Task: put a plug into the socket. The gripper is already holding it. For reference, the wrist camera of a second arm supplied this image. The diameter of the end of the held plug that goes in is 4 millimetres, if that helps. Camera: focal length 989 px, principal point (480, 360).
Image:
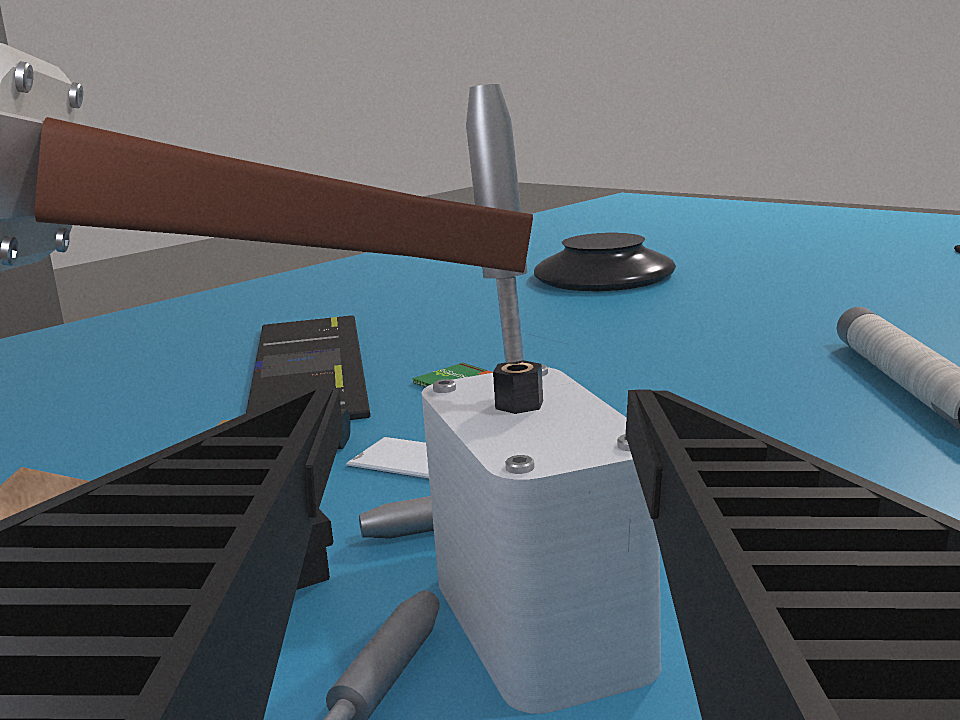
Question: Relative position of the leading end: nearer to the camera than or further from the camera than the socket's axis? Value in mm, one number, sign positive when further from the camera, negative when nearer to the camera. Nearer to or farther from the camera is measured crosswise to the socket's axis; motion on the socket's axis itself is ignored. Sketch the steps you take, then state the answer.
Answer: Leading end at (515, 362), socket at (517, 367)
Gap along the axis ≈ 1.3 mm
Pushed straight in, it lands at (515, 368)
Its miss has a component of 0.7 px nearer to the camera
Scale that way ≈ 1.53 px/mm
Offset = 0.7 / 1.53 = 0.5 mm
=> -0.5
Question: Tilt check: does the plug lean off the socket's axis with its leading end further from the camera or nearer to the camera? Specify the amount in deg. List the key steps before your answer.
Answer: If it were straight, the plug would be seen about 72° from end-on
It's seen about 79° from end-on
Its top leans 79 - 72 = 7° further from the camera, so its leading end points nearer to the camera
=> nearer, 7°
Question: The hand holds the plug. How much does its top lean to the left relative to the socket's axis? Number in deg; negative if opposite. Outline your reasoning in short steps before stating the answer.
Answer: Leading end at (515, 362)
50 mm back along its center line: (487, 111)
If it were straight, that would be at (500, 110)
The difference has a component of 13.1 px to the left
At about 5.24 px/mm, that's 13.1 / 5.24 = 2.5 mm
Its top leans asin(2.5 / 50) = 3° that way, so its leading end points to the right
=> 3
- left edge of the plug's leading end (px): (508, 363)
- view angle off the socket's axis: 72°
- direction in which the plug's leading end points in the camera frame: [0.11, 0.98, 0.19]
